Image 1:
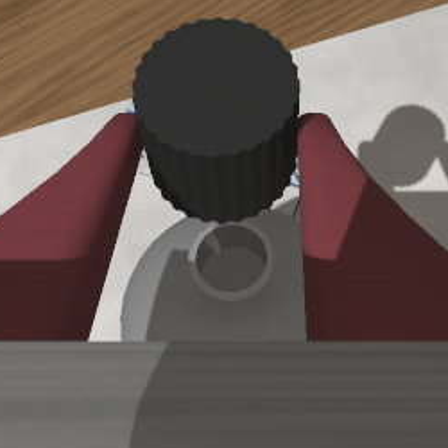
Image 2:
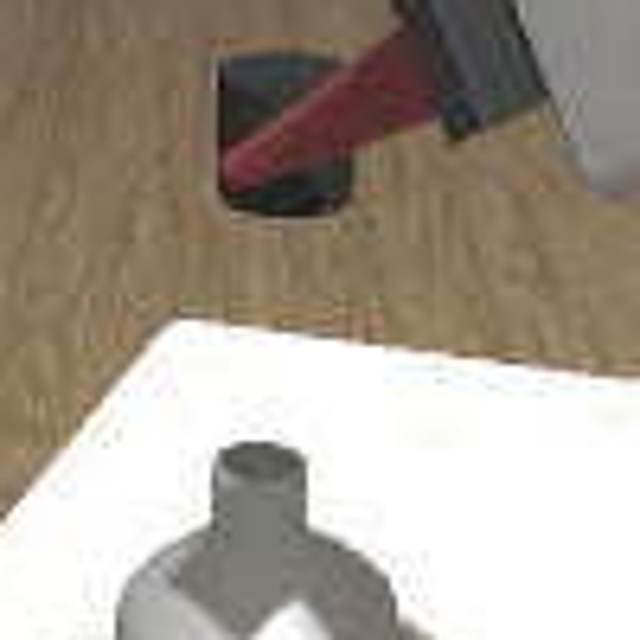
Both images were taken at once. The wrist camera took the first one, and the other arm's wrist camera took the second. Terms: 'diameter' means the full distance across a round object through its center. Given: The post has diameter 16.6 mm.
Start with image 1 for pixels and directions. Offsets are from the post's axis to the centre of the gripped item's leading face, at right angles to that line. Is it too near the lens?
Yes
